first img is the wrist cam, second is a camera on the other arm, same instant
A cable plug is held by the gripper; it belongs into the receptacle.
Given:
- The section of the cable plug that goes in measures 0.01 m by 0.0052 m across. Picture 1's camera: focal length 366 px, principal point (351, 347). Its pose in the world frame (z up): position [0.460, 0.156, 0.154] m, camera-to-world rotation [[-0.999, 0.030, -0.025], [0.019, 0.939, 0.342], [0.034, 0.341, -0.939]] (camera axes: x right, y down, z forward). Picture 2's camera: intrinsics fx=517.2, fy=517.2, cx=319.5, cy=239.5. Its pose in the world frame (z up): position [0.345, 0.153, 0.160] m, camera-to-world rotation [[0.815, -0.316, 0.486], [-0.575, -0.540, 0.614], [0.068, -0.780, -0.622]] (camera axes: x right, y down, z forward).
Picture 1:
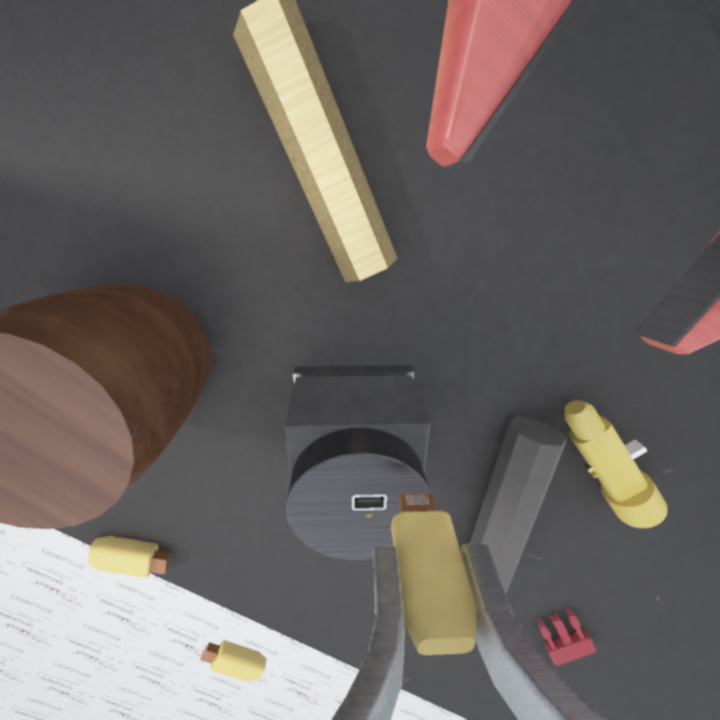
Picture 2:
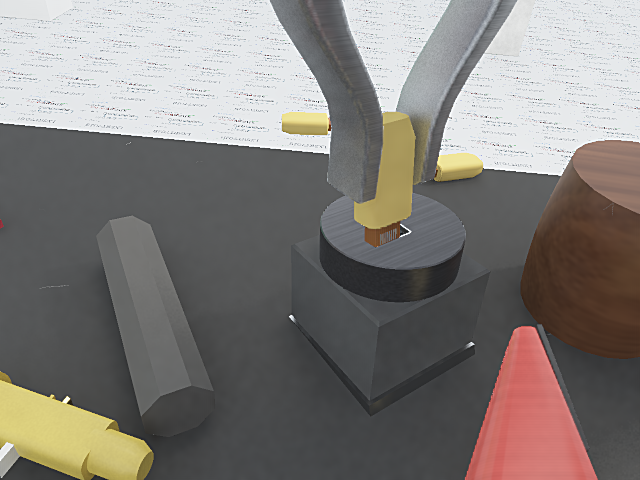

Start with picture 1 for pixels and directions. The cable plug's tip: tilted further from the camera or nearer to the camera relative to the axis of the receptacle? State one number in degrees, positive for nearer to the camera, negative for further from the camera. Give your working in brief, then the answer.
Tip at (415, 499)
30 mm back along its center line: (437, 605)
If it were straight, that would be at (439, 597)
The difference has a component of 8.2 px further from the camera
At about 2.53 px/mm, that's 8.2 / 2.53 = 3.2 mm
Its tail end leans asin(3.2 / 30) = 6° that way, so its tip points nearer to the camera
So: 6
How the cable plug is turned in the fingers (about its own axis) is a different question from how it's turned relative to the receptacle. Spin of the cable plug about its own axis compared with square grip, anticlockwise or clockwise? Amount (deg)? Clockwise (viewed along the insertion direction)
3 degrees clockwise
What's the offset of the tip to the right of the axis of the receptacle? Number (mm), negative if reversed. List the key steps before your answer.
Tip at (415, 499), receptacle at (369, 502)
Gap along the axis ≈ 7.7 mm
Pushed straight in, it lands at (410, 480)
Its miss has a component of 44.6 px to the right
Scale that way ≈ 2.96 px/mm
Offset = 44.6 / 2.96 = 15.1 mm
So: 15.1
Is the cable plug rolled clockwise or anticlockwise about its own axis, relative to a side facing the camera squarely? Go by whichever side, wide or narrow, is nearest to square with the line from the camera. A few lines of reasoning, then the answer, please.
Across its tip, its midline runs from (399, 499) to (431, 498)
Square to the camera, that would run from (399, 501) to (431, 496)
So it's rolled about 12° clockwise
So: Clockwise
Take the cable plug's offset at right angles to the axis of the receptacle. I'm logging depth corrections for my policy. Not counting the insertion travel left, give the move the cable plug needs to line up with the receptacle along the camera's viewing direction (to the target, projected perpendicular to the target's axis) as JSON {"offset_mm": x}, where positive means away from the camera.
{"offset_mm": 6.9}
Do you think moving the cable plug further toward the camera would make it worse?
Yes
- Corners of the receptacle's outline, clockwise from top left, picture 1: (354, 496), (384, 496), (384, 508), (353, 509)
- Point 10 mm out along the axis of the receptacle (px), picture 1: (371, 527)
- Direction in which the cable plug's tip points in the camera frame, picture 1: [-0.03, -0.51, 0.86]
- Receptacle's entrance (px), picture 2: (393, 232)
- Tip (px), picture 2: (382, 239)
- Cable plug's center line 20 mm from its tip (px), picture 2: (383, 179)
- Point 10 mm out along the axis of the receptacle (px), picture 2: (396, 207)
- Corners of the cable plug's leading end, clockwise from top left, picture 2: (364, 241), (388, 231), (400, 237), (375, 248)
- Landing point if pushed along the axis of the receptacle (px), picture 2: (380, 259)
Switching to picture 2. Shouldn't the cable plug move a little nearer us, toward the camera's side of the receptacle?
No
